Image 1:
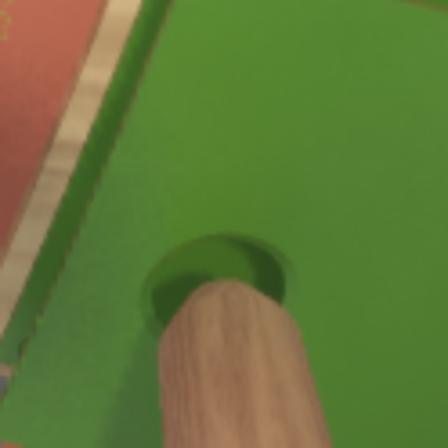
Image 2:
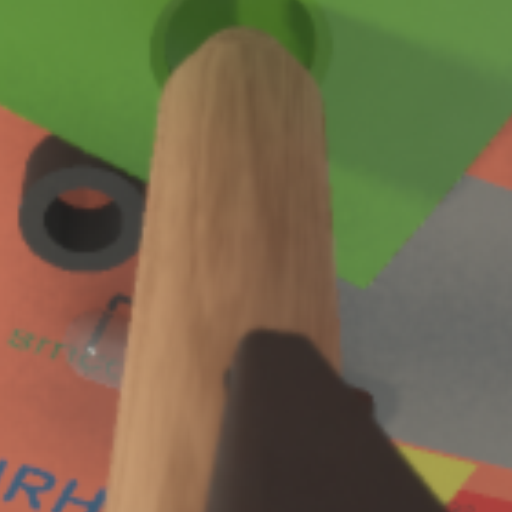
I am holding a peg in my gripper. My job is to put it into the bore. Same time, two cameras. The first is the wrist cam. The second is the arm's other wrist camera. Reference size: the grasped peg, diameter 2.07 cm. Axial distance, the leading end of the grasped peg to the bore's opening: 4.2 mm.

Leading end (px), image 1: (223, 312)
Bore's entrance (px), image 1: (220, 298)
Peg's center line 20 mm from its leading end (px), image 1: (234, 377)
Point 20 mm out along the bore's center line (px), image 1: (234, 369)
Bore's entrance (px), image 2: (241, 51)
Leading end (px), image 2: (242, 66)
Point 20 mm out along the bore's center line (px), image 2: (250, 129)
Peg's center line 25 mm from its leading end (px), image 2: (239, 172)
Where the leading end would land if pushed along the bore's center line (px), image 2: (240, 51)
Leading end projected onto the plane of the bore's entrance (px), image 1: (220, 298)

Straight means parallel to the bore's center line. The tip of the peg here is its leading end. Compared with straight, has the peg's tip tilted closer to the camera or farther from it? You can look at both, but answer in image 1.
Farther from the camera.

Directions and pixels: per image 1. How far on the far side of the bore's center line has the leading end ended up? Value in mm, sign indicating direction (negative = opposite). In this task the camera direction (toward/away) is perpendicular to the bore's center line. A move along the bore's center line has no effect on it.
0
